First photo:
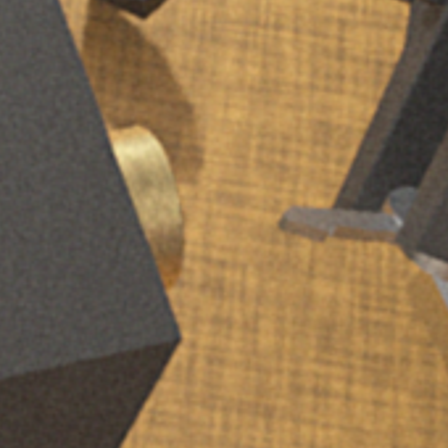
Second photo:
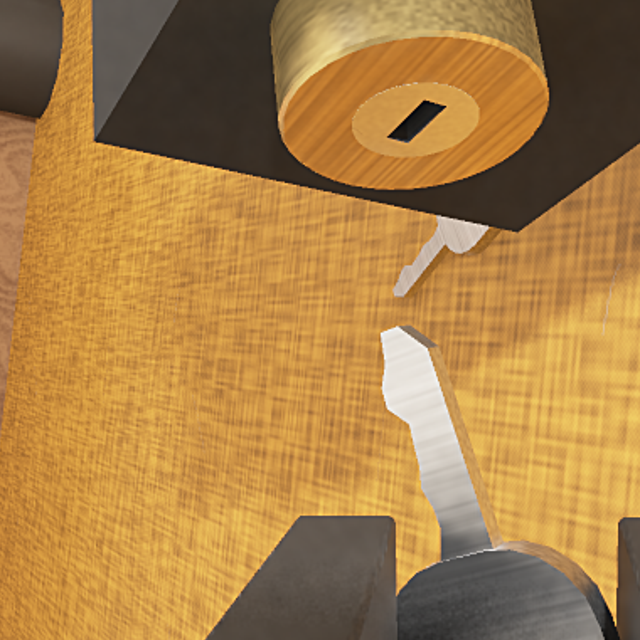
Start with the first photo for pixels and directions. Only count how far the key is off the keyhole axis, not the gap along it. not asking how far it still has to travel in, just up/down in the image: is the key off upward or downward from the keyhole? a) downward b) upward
a
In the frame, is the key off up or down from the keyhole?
down
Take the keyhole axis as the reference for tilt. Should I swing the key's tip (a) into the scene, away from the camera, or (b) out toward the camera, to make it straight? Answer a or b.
a
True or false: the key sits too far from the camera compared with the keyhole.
False
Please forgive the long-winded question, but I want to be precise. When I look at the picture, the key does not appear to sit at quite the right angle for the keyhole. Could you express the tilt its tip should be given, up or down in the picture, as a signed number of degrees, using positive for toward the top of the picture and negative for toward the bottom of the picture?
-14°
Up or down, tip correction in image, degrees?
Down 14°
